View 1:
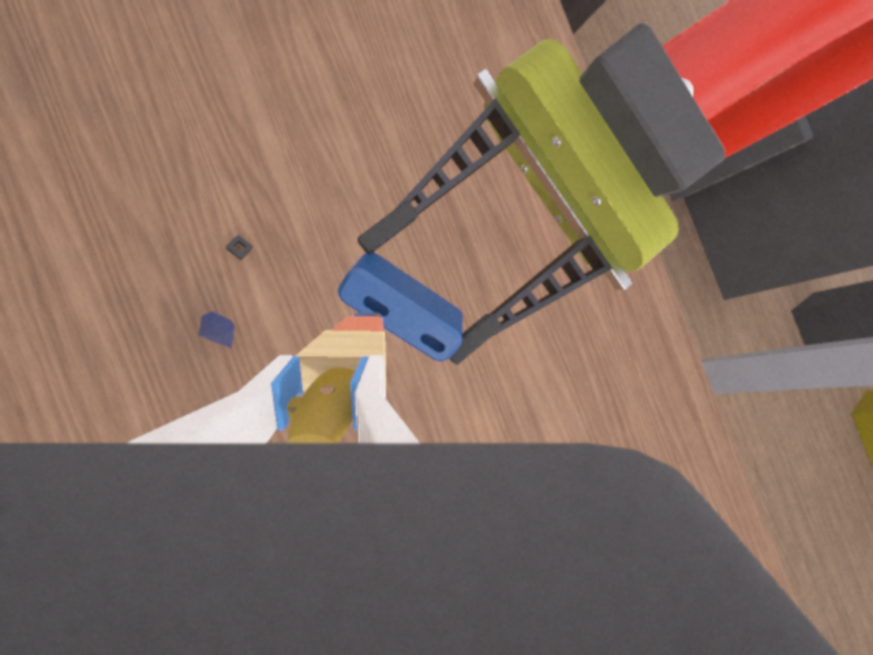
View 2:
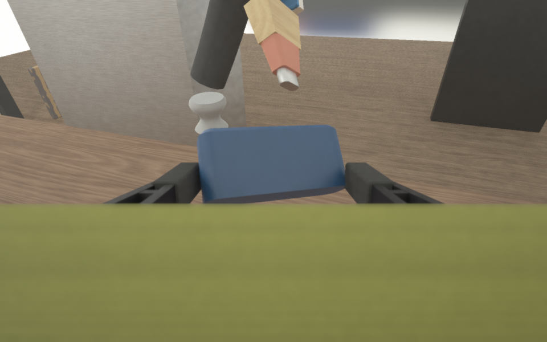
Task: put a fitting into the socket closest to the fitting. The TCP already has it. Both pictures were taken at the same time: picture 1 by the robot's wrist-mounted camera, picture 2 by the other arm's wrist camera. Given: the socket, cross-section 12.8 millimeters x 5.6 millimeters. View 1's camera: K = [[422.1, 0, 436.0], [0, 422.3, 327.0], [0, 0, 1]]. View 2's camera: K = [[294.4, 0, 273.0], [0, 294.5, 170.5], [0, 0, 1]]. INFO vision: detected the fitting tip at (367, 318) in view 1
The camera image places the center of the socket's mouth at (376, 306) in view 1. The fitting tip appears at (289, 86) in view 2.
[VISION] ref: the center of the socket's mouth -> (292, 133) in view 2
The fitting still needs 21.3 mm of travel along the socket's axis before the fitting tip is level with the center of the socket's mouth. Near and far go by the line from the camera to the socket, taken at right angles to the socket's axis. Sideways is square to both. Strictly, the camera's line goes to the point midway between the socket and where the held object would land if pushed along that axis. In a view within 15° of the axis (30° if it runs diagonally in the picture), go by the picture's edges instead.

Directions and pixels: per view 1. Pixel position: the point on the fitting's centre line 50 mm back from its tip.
(333, 393)
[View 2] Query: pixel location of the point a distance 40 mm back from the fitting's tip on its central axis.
(272, 12)
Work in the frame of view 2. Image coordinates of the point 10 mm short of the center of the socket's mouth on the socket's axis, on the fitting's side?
(288, 113)
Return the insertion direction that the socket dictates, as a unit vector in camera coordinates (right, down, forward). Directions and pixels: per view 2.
[0.16, 0.96, -0.24]
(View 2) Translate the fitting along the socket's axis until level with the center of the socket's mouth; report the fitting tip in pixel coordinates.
(297, 129)
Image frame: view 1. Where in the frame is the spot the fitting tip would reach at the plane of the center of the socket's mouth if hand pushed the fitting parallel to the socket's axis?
(378, 298)
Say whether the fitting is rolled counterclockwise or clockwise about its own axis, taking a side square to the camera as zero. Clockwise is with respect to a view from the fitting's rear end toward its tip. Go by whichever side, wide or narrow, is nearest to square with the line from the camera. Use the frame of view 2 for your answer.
Clockwise
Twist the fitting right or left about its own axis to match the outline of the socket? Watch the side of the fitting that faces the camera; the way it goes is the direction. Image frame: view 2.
Left
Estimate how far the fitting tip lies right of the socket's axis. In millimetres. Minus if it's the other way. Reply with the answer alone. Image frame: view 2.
+3
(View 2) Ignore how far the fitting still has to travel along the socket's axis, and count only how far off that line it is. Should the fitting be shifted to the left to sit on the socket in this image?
Yes
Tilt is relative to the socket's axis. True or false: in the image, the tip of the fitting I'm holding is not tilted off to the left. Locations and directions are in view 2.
True
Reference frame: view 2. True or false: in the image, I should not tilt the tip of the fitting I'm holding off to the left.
False
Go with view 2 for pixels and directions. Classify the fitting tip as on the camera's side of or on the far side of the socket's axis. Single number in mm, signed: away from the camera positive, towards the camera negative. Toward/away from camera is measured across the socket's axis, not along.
-3
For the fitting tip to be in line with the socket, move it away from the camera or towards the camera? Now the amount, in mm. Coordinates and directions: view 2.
Away, 3 mm
